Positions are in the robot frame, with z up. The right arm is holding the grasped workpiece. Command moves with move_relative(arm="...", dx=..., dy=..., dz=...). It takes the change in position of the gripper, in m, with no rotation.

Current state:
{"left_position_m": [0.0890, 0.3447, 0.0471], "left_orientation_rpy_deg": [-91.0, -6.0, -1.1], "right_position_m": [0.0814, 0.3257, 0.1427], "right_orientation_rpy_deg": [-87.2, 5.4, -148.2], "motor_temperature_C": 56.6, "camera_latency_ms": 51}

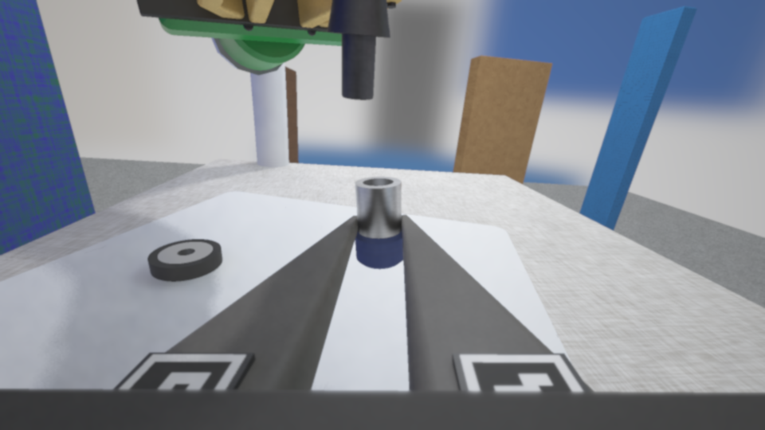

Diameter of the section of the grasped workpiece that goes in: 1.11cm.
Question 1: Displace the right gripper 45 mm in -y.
move_relative(arm="right", dx=0.0000, dy=-0.0450, dz=0.0000)
